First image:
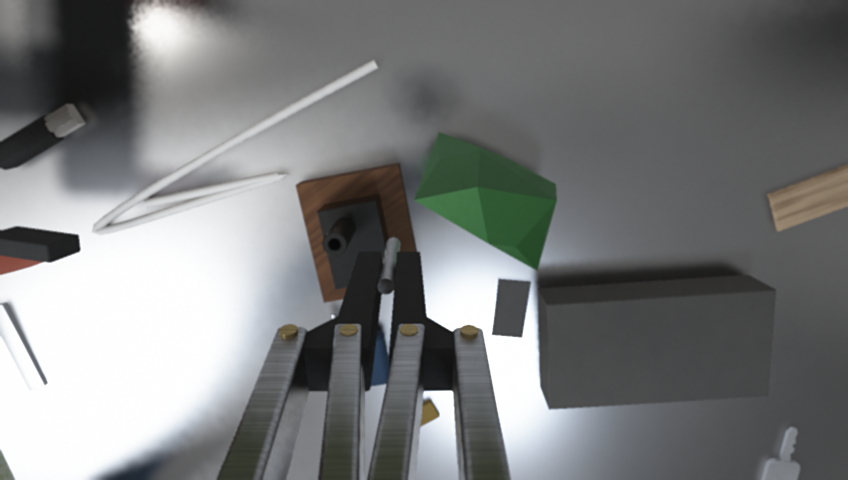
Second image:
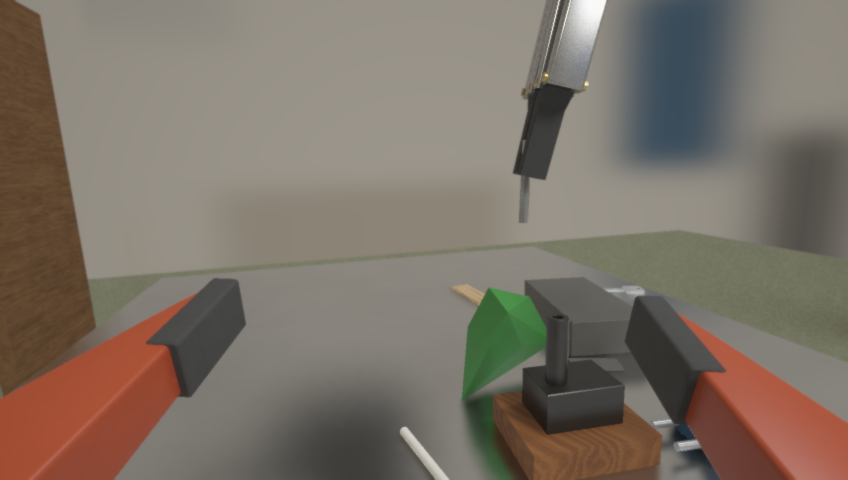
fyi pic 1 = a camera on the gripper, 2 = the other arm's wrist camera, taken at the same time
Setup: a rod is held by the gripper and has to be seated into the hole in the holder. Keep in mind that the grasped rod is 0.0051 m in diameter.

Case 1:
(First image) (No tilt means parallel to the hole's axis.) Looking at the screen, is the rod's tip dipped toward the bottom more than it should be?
No
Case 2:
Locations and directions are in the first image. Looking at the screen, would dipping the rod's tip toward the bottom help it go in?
Yes
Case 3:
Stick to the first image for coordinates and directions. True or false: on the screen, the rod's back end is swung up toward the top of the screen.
False
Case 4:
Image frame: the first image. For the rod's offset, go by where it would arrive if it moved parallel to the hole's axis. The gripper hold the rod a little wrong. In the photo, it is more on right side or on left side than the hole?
Right side
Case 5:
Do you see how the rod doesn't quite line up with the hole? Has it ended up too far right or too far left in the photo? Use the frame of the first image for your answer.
It's ended up too far right.
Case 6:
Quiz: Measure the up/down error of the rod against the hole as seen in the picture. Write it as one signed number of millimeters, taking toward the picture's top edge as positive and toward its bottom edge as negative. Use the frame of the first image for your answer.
+11.4 mm
